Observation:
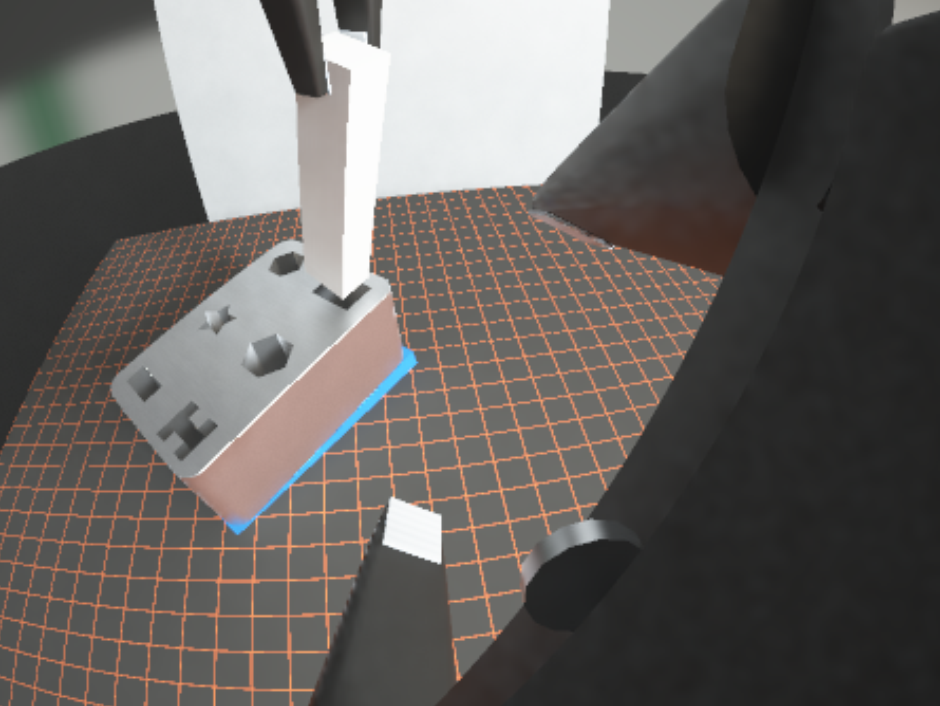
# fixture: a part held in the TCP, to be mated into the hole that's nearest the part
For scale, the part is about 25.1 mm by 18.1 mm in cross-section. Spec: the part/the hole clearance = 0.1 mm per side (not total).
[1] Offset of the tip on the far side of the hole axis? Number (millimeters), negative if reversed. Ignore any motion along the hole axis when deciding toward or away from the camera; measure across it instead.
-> 0.1

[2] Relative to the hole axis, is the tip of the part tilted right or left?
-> left

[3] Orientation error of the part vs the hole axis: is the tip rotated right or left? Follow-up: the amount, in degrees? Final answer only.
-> left, 10°

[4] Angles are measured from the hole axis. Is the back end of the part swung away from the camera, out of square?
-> No

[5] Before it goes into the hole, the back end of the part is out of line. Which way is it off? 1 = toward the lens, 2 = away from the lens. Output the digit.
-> 1

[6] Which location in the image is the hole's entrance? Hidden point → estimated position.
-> [341, 290]

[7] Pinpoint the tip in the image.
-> [336, 274]

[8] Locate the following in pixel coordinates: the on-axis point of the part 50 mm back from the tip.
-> [337, 196]

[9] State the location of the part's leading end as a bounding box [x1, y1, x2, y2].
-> [305, 250, 368, 299]

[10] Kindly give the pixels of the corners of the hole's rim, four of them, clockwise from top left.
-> [311, 292], [336, 271], [372, 287], [346, 310]

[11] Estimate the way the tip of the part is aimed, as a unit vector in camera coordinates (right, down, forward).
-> [-0.15, 0.56, 0.81]

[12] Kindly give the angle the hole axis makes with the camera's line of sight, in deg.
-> 50°

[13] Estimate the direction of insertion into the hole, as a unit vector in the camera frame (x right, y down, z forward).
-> [0.09, 0.70, 0.71]

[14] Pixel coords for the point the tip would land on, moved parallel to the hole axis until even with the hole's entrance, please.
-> [341, 289]

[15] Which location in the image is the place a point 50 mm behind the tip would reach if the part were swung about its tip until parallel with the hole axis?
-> [311, 184]
